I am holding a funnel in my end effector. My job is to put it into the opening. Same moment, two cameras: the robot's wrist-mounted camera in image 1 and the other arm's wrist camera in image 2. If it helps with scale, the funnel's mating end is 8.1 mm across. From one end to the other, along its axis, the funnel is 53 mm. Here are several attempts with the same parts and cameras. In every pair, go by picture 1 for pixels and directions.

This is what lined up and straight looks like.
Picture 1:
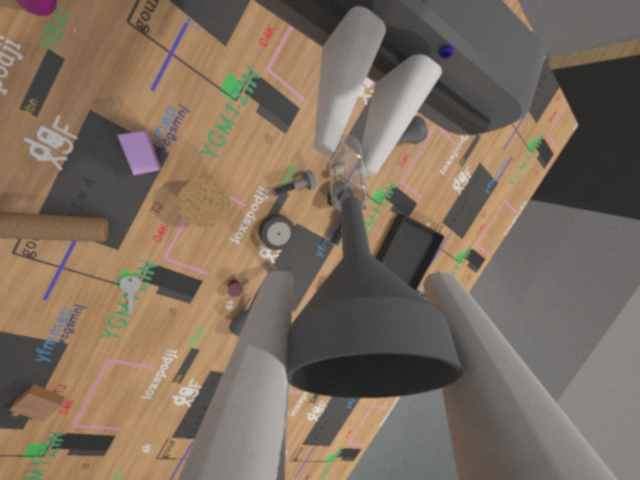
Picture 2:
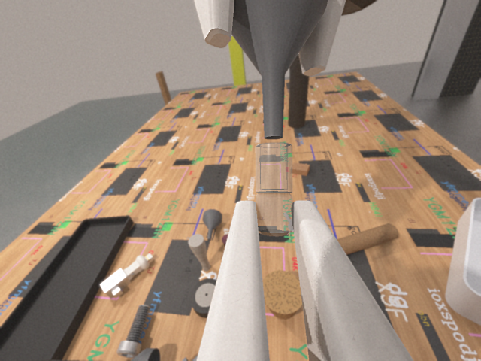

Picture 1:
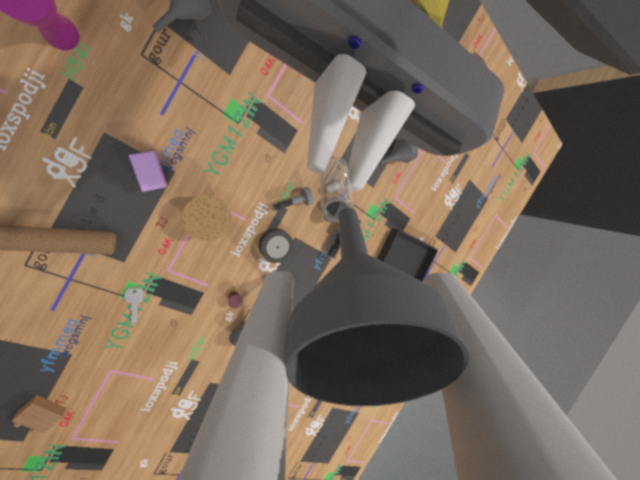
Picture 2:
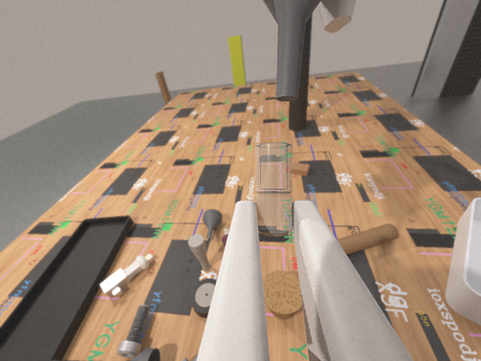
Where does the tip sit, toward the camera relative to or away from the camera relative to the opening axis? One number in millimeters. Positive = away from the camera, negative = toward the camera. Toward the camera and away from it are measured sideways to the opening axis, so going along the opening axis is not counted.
-8.6
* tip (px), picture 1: (347, 215)
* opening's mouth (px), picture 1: (337, 210)
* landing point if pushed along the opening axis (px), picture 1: (344, 192)
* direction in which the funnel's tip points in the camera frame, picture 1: [0.00, -0.65, 0.76]

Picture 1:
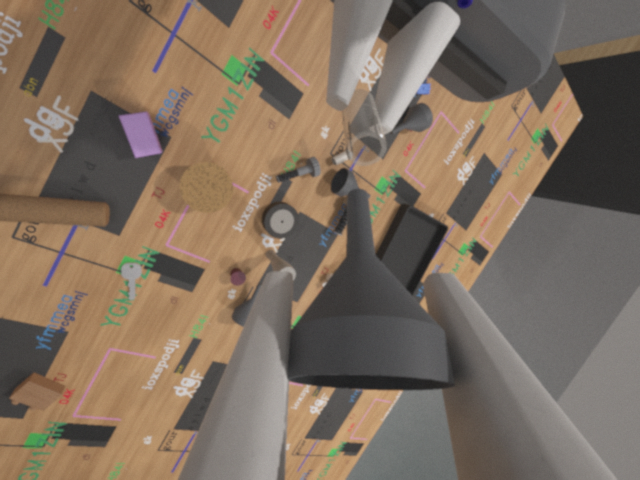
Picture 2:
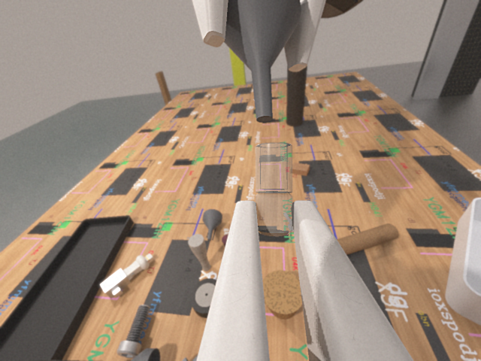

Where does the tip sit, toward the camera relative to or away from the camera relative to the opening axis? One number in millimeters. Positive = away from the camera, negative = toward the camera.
7.8
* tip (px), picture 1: (357, 195)
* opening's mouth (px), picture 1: (366, 149)
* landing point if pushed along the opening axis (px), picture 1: (354, 172)
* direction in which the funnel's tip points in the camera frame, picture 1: [0.05, -0.86, 0.51]

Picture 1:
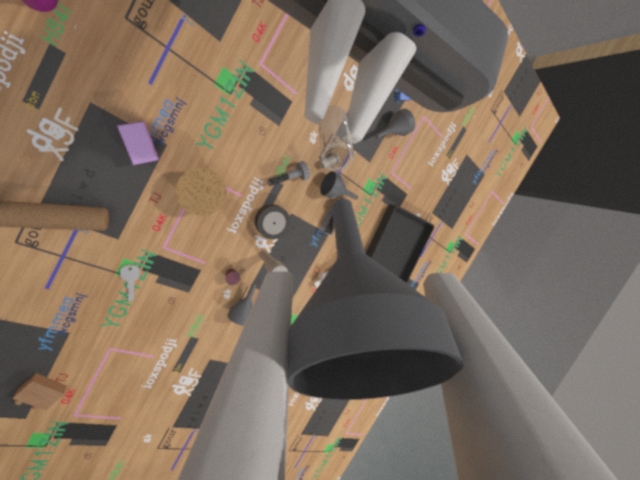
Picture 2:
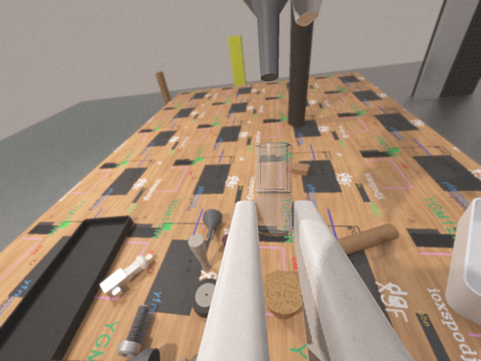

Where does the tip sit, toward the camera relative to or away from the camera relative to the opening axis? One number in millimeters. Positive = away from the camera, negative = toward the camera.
2.1
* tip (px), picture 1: (342, 206)
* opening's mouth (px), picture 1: (337, 157)
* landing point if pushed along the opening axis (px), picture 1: (336, 162)
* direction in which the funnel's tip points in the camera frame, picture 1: [-0.05, -0.75, 0.66]

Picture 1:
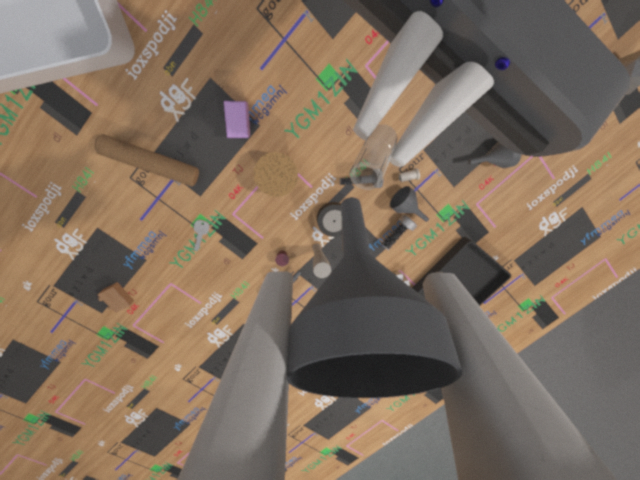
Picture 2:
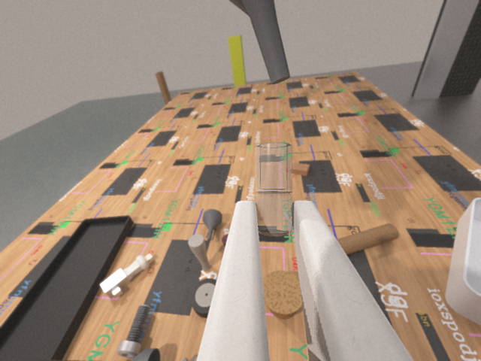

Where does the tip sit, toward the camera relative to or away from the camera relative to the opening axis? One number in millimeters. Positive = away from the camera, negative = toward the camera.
-4.0
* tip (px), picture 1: (350, 204)
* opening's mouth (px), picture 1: (365, 176)
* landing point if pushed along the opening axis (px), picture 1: (367, 168)
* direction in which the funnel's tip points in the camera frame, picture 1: [0.01, -0.77, 0.64]
